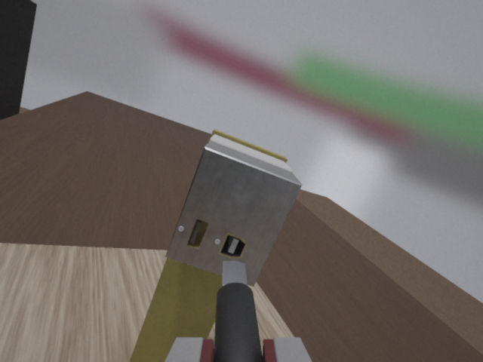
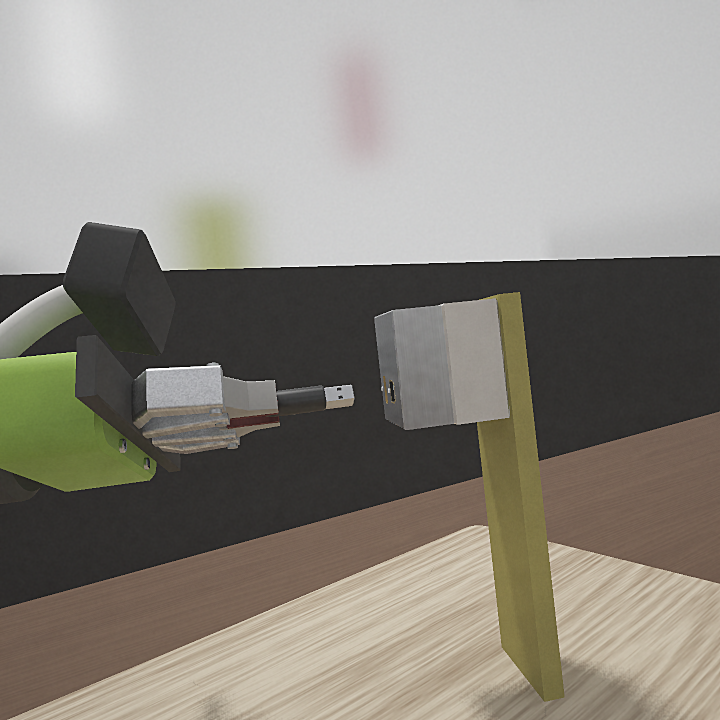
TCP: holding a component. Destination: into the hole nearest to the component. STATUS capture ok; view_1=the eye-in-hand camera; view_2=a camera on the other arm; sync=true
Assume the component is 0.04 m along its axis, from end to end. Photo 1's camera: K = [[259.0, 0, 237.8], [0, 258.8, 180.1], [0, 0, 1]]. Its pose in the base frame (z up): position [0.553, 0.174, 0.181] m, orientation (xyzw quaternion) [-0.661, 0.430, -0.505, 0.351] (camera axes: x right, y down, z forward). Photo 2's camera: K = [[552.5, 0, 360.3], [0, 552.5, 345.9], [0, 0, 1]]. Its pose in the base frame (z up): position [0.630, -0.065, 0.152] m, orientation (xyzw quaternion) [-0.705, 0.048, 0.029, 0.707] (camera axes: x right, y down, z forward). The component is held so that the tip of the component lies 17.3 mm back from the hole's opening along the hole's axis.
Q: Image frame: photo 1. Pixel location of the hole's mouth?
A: [233, 247]
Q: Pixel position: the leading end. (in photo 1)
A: [233, 270]
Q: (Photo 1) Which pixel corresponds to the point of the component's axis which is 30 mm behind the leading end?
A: [237, 353]
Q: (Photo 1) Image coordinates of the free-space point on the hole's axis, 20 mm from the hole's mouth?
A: [232, 278]
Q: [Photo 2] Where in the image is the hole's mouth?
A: [392, 391]
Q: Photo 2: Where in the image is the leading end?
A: [352, 394]
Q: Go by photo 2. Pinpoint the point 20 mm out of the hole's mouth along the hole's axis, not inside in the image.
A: [346, 397]
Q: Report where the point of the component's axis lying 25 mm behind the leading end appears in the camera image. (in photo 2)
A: [292, 401]
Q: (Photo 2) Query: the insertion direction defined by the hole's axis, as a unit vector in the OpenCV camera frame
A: [0.98, -0.11, 0.16]
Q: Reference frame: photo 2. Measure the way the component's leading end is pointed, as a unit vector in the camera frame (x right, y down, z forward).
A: [0.97, -0.11, 0.21]
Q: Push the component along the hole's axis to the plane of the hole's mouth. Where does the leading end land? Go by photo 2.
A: [392, 389]
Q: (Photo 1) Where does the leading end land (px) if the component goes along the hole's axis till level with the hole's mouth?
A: [234, 244]
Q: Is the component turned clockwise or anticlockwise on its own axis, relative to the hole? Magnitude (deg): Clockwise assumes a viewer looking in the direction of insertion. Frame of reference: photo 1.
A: anticlockwise, 21 degrees
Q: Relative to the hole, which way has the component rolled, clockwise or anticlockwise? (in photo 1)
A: anticlockwise
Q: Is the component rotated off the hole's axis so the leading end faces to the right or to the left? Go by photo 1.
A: left
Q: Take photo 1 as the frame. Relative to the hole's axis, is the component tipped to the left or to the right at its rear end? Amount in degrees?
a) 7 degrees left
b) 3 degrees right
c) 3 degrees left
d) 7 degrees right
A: b
